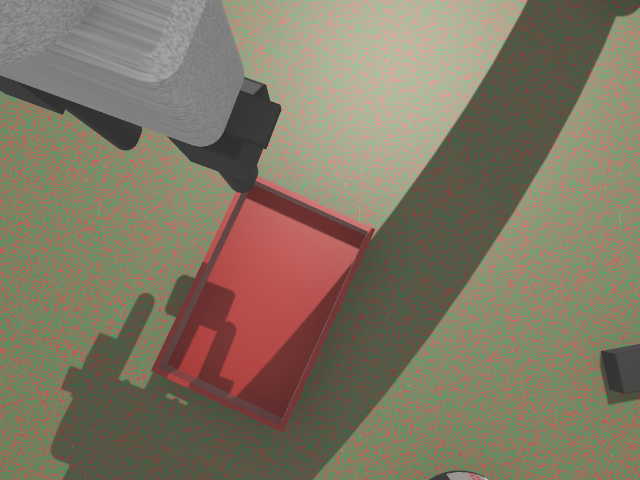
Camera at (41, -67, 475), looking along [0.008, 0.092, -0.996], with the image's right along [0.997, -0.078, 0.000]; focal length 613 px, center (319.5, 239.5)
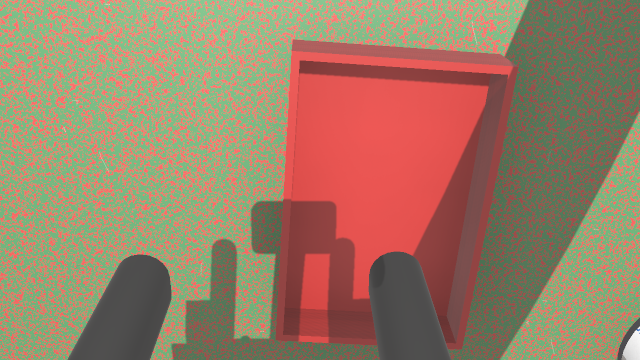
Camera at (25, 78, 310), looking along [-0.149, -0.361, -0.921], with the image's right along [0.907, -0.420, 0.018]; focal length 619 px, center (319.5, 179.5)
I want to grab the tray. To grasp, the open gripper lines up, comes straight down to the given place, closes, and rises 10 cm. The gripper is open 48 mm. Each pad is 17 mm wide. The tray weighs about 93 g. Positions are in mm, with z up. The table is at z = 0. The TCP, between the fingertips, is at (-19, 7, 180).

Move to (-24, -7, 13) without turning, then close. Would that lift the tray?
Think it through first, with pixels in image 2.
Open fingertips: (243, 127) and (339, 126)
Their height above the table: 13 mm
Way in: clear.
The fingers overlap it by 16 mm from their tips.
Width at the pads: 4 mm
Once gripped, the pads press on it head-on.
Weight: about 93 g
Center of mass: (381, 199), 63 mm horizontally from the middle of where it's gripped
The pads can hold that.
Answer: Yes
